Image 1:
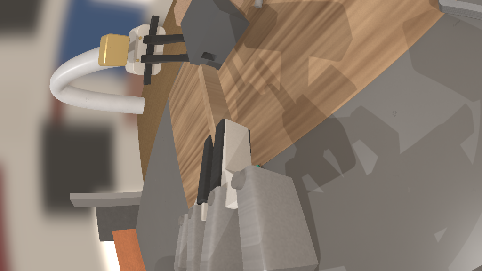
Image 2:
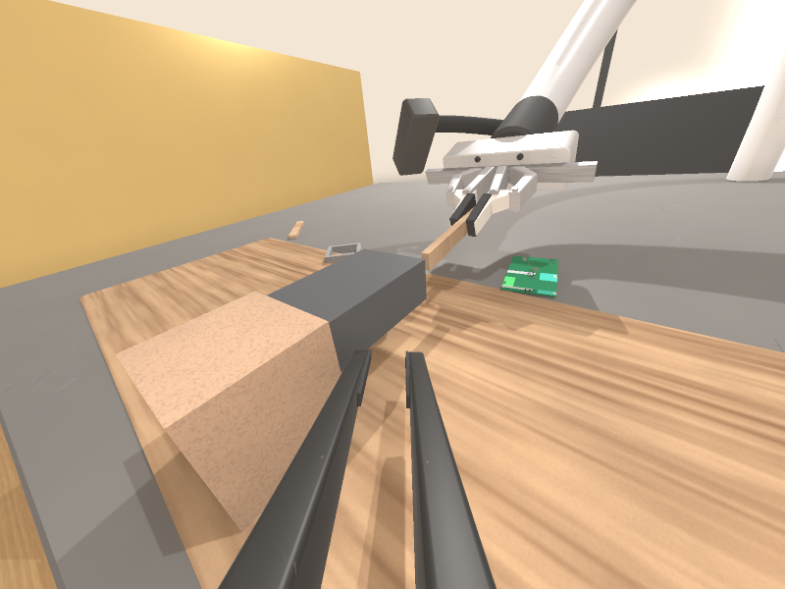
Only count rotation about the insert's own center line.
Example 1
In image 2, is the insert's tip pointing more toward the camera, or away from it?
Toward
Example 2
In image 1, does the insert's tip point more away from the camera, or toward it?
Away
